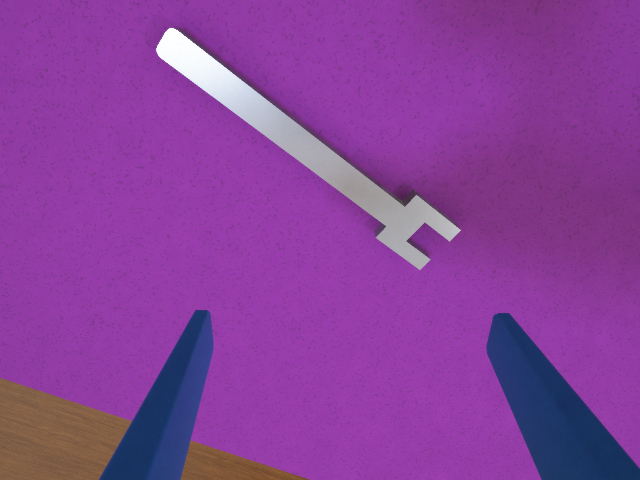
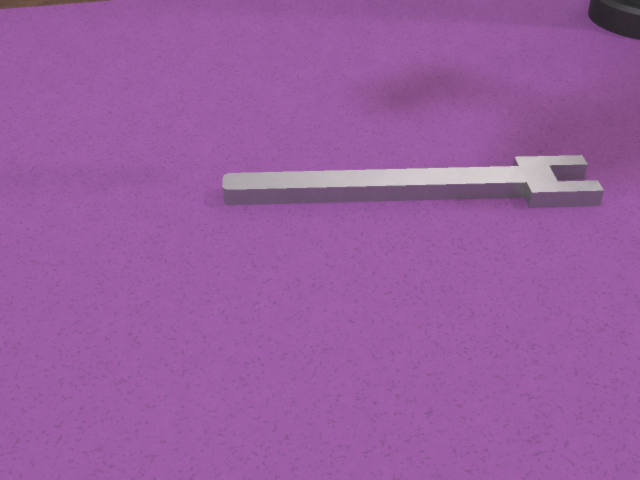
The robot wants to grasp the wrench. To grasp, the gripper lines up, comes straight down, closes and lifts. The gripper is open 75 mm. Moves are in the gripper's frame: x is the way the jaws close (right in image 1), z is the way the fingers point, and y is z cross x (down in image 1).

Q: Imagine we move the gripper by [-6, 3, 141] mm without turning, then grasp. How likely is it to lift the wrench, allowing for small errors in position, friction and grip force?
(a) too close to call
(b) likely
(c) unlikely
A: a

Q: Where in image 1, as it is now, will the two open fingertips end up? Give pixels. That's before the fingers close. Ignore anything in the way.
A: [250, 167] and [390, 169]

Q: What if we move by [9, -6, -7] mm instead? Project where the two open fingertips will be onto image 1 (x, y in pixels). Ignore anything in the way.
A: [239, 327] and [538, 329]

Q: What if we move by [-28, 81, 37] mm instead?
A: [176, 427] and [356, 428]

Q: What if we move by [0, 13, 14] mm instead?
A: [224, 331] and [466, 334]

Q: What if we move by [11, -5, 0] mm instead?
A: [252, 313] and [533, 316]
